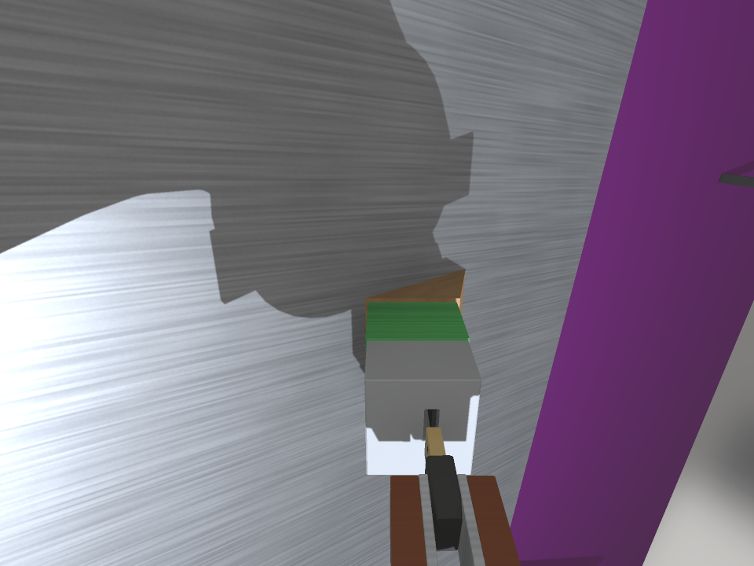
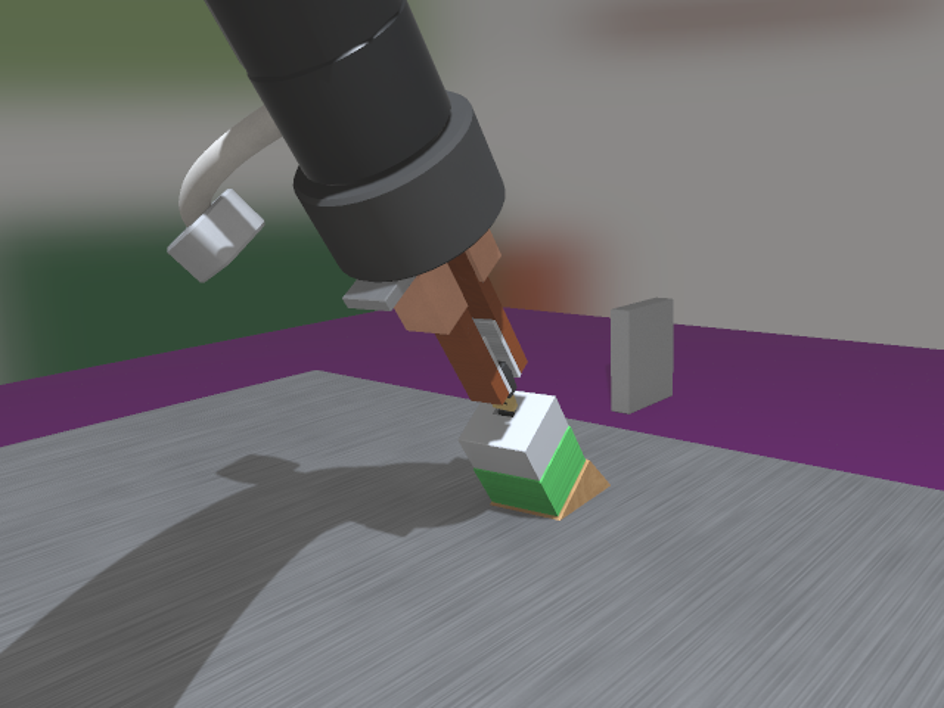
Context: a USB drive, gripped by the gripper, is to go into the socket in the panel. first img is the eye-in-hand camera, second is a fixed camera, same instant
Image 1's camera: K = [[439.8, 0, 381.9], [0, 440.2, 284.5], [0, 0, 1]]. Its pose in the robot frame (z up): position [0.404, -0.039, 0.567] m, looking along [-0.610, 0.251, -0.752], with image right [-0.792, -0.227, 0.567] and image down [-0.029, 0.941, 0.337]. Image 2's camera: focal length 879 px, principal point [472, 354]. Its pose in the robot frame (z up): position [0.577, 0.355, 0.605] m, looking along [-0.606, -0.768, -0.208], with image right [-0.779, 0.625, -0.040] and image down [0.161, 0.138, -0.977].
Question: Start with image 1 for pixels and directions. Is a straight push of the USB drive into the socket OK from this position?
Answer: Not yet. Tilt the USB drive's back end 6° nearer to the camera, pivoting on its tip. Move the USB drive 2.3 mm nearer to the camera. Then guide it straight in.
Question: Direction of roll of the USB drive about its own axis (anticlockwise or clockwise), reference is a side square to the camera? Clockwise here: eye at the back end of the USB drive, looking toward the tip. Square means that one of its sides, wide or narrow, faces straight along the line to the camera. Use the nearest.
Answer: clockwise
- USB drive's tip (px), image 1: [432, 440]
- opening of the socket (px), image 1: [431, 424]
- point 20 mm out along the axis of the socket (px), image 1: [438, 475]
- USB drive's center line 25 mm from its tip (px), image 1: [444, 517]
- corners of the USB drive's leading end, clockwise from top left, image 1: [426, 426], [440, 426], [438, 453], [424, 453]
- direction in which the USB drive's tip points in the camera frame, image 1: [-0.03, -0.50, 0.87]
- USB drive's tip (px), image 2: [505, 406]
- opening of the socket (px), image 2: [504, 412]
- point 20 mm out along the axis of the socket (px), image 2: [490, 384]
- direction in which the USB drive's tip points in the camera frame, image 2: [0.26, 0.71, 0.66]
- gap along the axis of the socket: 4.4 mm
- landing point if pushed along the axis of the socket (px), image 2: [508, 412]
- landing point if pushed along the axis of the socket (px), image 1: [430, 430]
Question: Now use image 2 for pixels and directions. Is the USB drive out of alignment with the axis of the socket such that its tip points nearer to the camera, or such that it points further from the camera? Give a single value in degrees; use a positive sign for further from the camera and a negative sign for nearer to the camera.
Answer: +3
